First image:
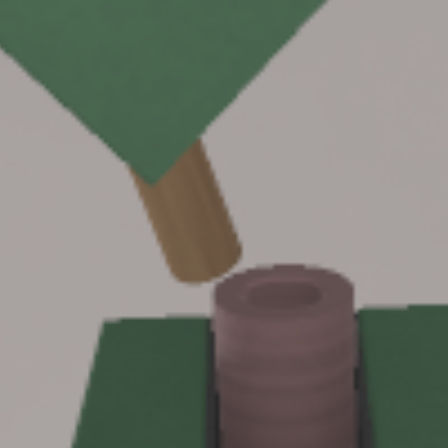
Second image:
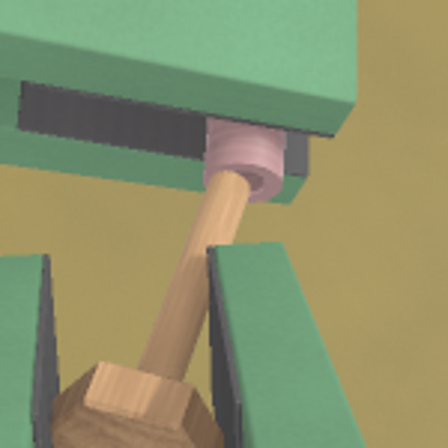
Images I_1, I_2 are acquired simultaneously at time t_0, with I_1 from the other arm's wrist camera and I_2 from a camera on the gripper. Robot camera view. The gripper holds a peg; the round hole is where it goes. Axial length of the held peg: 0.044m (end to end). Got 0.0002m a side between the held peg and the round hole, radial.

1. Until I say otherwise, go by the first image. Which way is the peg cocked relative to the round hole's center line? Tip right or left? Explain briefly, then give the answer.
Tip at [205, 259]
10 mm back along its center line: [160, 143]
If it were straight, that would be at [198, 120]
The difference has a component of 37.7 px left
At about 15.16 px/mm, that's 37.7 / 15.16 = 2.5 mm
Its tail end leans asin(2.5 / 10) = 14° that way, so its tip points right
=> right
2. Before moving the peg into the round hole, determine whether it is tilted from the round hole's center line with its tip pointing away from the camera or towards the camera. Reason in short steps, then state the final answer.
If it were straight, the peg would be seen about 68° from end-on
It's seen about 54° from end-on
Its tail end leans 68 - 54 = 14° towards the camera, so its tip points away from the camera
=> away
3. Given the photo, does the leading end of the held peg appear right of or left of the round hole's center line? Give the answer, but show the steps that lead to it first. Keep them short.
Tip at [205, 259], round hole at [283, 291]
Gap along the axis ≈ 3.9 mm
Pushed straight in, it lands at [208, 311]
Its miss has a component of 75.3 px left
Scale that way ≈ 14.36 px/mm
Offset = 75.3 / 14.36 = 5.2 mm
=> left
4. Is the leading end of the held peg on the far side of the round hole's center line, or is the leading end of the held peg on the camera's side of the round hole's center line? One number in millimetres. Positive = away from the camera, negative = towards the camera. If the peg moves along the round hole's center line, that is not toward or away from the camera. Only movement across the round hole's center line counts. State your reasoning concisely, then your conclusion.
The first image: tip at [205, 259], round hole at [283, 291]
The second image: tip at [229, 187], round hole at [242, 183]
Let g be the gap along the axis, d the offset away from the first image's camera, and s the offset to the right in the first image
s ≈ -5.2 mm
In the first image it looks 2.4 mm out along the axis: 0.92 g + 0.39 d + 0.01 s = 2.4
In the second image it looks -1.6 mm across the axis (right is positive): 0.97 d - 0.22 s = -1.6
Solving: g = 3.9 mm, d = -2.8 mm
=> -2.8
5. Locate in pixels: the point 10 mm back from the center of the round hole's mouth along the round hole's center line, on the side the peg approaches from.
[277, 157]
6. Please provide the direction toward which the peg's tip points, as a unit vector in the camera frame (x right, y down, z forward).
[0.24, 0.73, 0.64]
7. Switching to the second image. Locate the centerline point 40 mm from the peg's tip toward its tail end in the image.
[137, 437]
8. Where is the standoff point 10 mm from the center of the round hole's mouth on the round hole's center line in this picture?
[237, 254]
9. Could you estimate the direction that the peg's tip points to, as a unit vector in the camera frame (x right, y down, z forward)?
[0.25, -0.71, 0.66]
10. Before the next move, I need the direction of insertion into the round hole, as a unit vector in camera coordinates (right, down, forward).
[0.07, -0.91, 0.42]
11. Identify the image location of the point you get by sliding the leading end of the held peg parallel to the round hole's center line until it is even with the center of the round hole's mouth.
[231, 159]
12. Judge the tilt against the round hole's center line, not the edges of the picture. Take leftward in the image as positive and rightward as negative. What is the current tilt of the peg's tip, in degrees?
-11°
